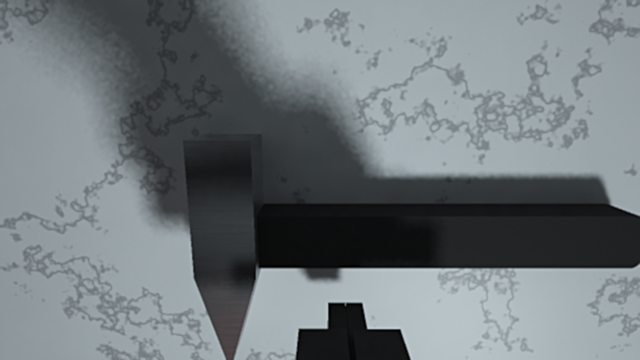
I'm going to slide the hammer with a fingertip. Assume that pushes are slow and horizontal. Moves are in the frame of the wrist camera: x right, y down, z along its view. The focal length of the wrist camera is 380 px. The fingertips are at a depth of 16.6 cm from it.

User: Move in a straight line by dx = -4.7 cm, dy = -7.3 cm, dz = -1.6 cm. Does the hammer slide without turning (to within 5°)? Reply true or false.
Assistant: false

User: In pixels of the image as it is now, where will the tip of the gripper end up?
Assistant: [229, 147]
